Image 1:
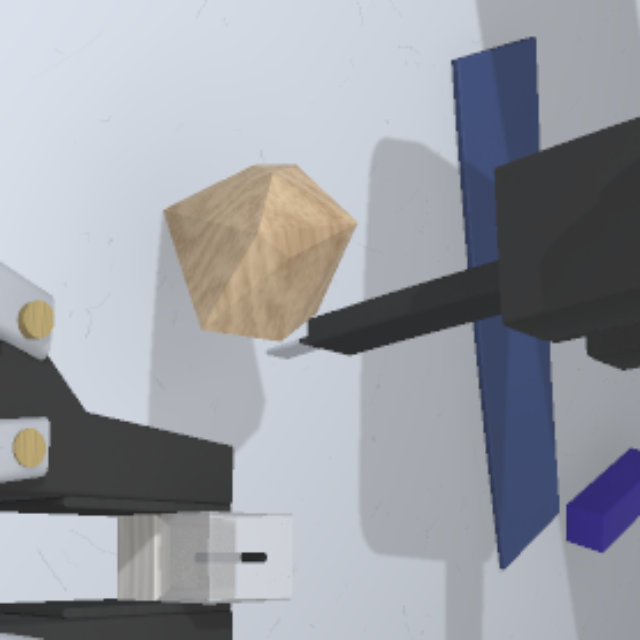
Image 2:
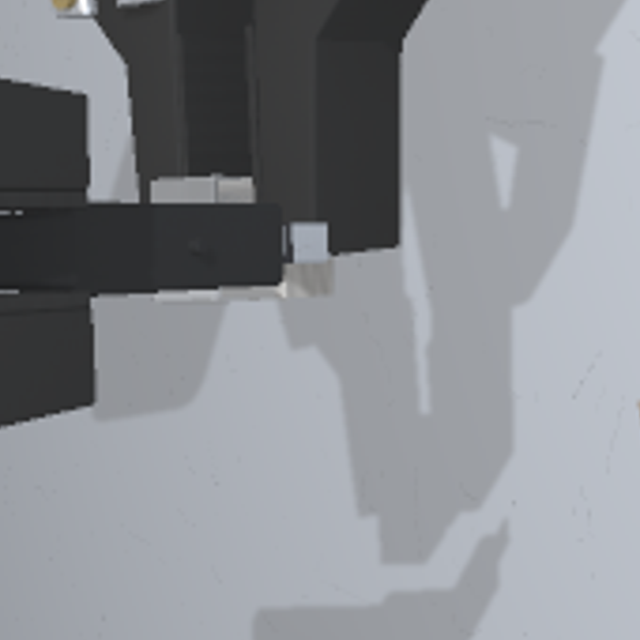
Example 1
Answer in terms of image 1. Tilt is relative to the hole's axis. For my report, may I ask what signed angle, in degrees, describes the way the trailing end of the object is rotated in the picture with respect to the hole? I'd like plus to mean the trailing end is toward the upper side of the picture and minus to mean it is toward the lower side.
+5°
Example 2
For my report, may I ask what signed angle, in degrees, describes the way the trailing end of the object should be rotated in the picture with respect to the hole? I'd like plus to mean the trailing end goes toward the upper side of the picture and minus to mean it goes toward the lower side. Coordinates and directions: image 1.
-5°
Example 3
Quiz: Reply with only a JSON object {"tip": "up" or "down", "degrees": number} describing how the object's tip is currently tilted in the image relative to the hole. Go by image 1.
{"tip": "down", "degrees": 5}
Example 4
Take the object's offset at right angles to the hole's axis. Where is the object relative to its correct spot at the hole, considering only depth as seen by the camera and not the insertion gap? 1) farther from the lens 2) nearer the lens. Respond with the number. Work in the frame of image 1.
1
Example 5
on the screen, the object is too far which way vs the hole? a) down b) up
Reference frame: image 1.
b
